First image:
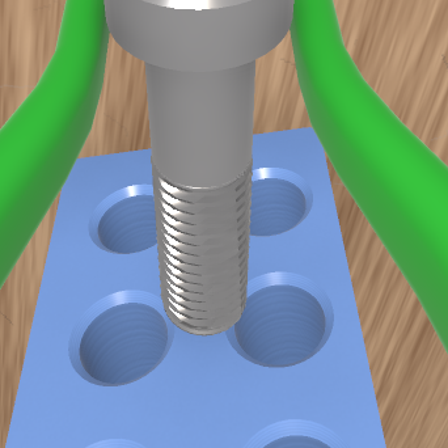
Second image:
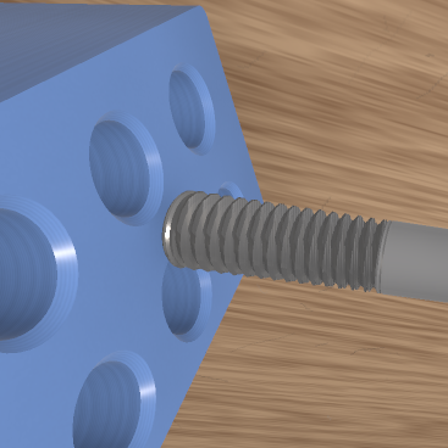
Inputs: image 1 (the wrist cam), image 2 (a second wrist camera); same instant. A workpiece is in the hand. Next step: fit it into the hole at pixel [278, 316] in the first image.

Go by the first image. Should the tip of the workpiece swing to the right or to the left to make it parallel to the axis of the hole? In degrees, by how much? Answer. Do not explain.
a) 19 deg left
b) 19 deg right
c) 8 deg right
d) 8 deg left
c
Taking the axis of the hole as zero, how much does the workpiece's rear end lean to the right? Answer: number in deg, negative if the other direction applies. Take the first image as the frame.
8
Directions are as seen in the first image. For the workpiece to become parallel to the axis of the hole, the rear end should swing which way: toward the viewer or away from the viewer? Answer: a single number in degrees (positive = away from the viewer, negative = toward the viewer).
8
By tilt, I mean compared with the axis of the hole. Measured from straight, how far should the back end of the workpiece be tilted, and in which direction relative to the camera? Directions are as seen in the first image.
8°, away from the camera
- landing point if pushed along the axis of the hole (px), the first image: (205, 302)
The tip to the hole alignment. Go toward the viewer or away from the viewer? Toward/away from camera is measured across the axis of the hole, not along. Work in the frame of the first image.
toward
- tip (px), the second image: (183, 228)
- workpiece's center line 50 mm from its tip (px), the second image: (388, 257)
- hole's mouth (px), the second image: (189, 294)
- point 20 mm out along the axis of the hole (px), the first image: (266, 254)
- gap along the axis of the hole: 2 mm
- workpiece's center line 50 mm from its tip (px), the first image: (201, 146)
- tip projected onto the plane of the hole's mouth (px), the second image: (175, 228)
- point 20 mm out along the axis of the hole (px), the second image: (271, 289)
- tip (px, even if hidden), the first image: (204, 297)
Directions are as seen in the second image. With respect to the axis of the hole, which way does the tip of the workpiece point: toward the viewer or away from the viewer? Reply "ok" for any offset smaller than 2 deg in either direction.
ok
